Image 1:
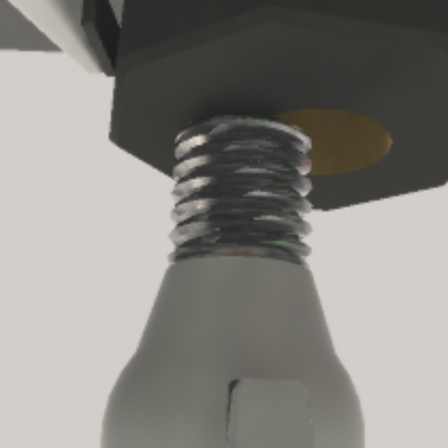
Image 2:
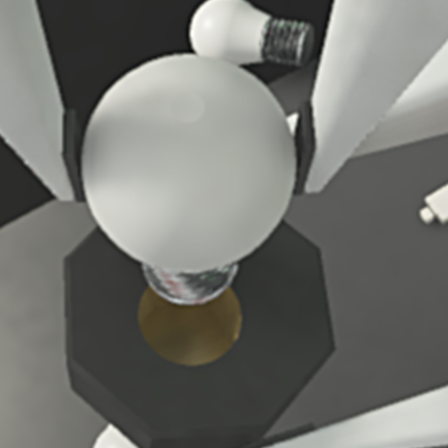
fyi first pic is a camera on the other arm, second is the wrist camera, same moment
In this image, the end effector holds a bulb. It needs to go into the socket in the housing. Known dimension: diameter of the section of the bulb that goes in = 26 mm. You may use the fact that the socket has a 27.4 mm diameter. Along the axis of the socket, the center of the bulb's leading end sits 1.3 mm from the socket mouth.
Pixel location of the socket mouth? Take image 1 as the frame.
[319, 144]
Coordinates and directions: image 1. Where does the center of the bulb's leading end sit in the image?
[243, 138]
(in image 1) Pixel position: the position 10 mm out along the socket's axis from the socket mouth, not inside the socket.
[319, 191]
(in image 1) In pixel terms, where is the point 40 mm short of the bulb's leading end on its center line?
[237, 353]
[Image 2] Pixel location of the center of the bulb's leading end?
[189, 261]
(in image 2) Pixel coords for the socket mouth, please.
[190, 315]
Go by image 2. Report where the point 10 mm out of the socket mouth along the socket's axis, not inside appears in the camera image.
[193, 302]
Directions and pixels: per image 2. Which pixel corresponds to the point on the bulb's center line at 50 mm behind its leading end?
[188, 174]
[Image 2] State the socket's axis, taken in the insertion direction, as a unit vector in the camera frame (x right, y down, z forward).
[-0.05, 0.36, 0.93]
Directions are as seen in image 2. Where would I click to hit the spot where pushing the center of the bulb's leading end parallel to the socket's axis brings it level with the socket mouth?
[188, 263]
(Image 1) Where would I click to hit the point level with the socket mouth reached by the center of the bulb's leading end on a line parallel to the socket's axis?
[244, 132]
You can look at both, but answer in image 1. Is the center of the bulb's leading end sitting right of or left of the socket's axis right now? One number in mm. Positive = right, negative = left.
-14.4
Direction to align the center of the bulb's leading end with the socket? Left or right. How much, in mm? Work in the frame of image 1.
Right, 14.4 mm
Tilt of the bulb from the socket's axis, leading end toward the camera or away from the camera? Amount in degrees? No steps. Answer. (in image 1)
Toward, 5.6°
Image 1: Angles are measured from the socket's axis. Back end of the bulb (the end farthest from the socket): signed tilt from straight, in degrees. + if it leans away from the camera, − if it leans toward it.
5.6°
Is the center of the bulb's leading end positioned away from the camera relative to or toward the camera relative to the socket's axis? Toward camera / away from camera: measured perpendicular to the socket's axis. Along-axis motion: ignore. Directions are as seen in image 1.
Toward
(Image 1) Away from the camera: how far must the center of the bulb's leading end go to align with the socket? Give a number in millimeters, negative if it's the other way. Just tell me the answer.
+4.0
